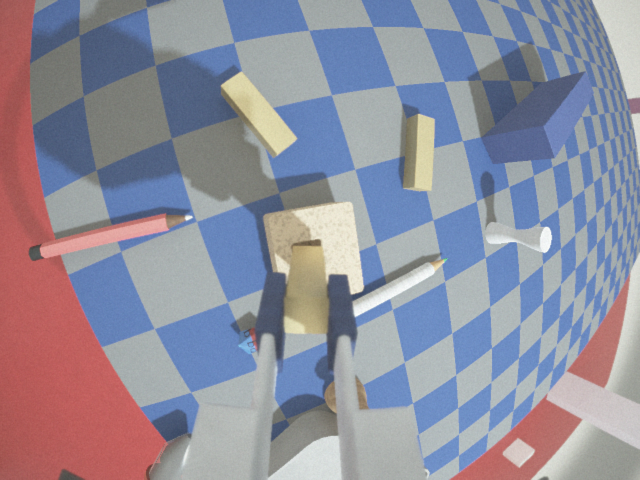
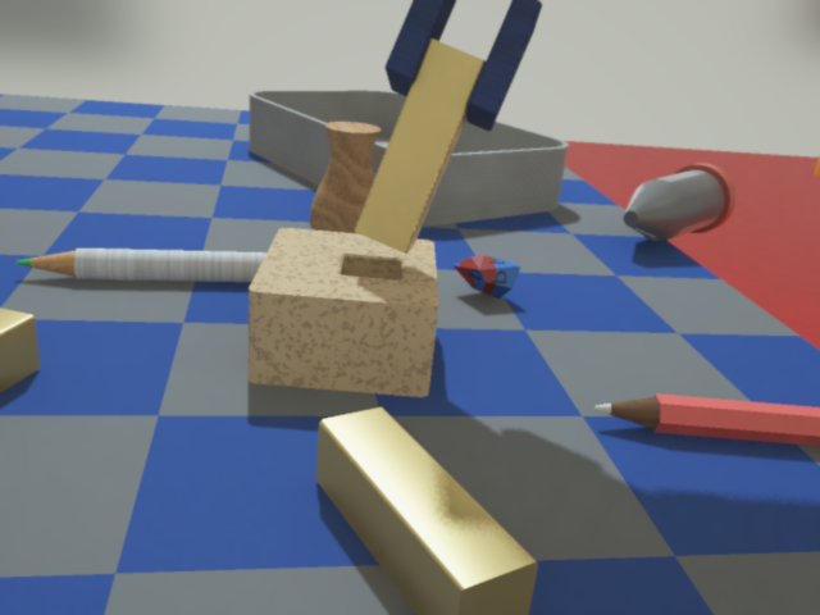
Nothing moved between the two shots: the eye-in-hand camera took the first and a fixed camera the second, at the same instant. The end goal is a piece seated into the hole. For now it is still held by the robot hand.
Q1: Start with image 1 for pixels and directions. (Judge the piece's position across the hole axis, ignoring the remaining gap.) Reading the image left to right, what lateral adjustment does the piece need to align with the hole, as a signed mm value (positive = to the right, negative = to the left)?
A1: +2.8 mm

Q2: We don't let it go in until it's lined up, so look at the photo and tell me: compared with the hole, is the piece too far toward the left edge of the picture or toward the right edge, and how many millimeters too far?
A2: Toward the left edge, 2.8 mm

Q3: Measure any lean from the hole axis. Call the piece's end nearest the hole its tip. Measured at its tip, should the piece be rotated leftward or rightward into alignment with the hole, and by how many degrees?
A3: Leftward, 15°

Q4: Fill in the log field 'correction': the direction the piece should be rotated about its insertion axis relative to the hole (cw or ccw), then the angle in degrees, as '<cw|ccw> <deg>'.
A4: ccw 10

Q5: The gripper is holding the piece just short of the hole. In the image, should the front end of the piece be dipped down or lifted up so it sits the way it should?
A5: down

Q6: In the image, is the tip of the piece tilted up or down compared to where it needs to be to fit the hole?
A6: up
